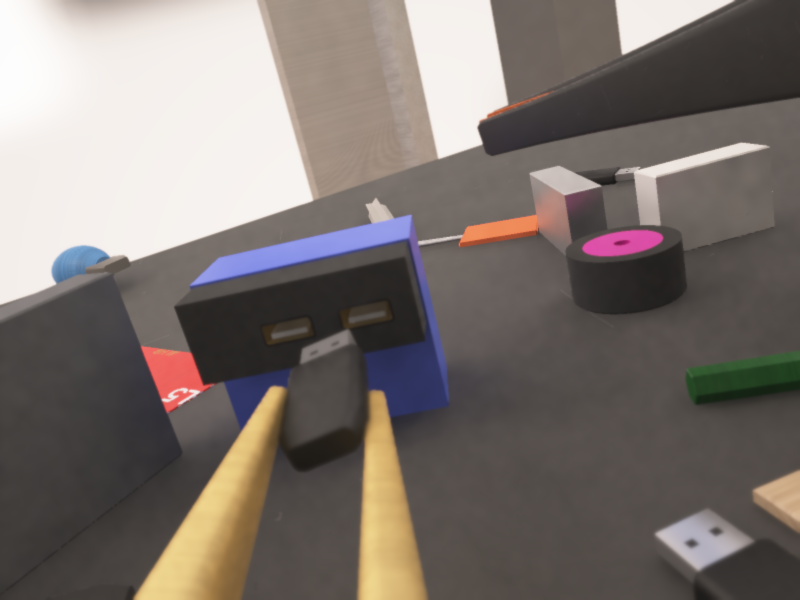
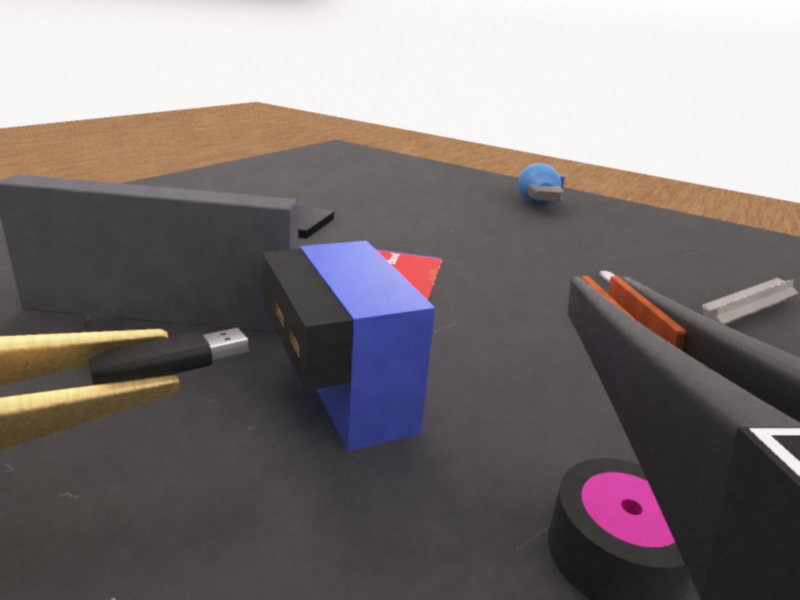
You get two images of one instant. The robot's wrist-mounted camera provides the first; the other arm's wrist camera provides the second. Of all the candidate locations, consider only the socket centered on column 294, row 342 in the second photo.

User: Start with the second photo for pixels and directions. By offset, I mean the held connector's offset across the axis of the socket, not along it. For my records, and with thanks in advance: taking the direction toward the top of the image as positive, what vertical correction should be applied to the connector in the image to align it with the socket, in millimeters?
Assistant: -3.4 mm

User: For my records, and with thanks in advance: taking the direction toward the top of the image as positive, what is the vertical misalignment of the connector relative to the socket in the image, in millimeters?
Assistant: +3.4 mm

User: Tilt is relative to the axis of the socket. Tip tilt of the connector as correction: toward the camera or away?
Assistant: As correction, the tip should be tilted 5° toward the camera.

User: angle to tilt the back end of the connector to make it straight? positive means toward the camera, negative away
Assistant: -5°

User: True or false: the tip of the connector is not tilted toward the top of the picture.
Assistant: False

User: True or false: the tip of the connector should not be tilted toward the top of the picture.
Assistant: True

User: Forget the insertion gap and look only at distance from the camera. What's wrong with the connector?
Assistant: Too far from the camera.

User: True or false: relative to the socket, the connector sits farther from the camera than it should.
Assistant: True

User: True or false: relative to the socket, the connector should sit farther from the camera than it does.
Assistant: False
